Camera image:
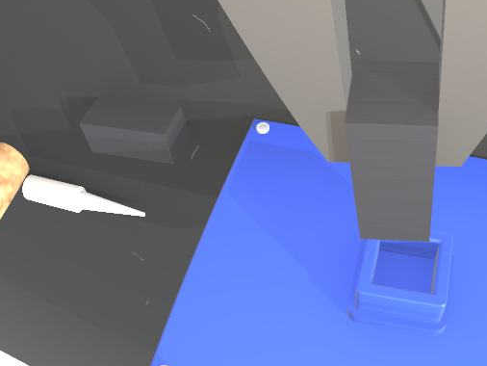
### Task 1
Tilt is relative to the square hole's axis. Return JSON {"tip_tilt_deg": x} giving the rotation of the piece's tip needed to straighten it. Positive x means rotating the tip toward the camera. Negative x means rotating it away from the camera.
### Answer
{"tip_tilt_deg": 6}
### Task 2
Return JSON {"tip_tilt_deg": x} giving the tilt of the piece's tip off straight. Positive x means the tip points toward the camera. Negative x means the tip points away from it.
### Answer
{"tip_tilt_deg": -6}
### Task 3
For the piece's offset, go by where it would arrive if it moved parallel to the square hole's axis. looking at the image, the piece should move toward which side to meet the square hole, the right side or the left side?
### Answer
the right side
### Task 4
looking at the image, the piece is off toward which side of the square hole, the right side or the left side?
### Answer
the left side
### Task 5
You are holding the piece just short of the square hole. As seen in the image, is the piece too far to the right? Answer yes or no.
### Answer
No
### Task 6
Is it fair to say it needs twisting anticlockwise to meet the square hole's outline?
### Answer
No
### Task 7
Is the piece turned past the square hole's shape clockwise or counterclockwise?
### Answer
counterclockwise
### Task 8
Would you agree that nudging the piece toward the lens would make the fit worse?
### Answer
No
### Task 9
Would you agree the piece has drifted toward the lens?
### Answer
No
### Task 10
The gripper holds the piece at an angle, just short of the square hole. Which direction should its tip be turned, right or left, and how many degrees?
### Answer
Left, 6 degrees
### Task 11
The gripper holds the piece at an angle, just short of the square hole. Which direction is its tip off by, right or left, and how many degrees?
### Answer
Right, 6 degrees
